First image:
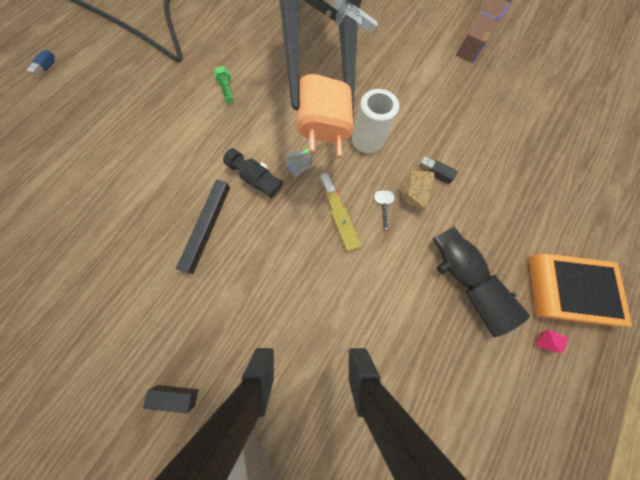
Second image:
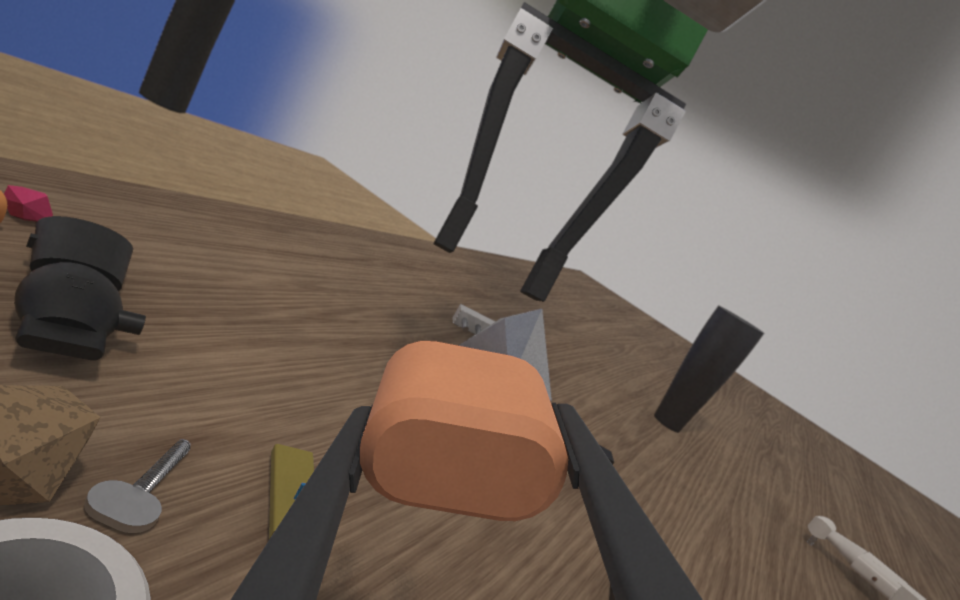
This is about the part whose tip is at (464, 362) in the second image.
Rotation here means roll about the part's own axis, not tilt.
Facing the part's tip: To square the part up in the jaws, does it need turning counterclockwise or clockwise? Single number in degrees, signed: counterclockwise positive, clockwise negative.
-12
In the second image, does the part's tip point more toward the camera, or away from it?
away
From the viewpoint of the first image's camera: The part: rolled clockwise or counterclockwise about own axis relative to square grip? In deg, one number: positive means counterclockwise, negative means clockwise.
12
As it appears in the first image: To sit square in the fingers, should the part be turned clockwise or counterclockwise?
clockwise
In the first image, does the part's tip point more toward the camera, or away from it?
toward
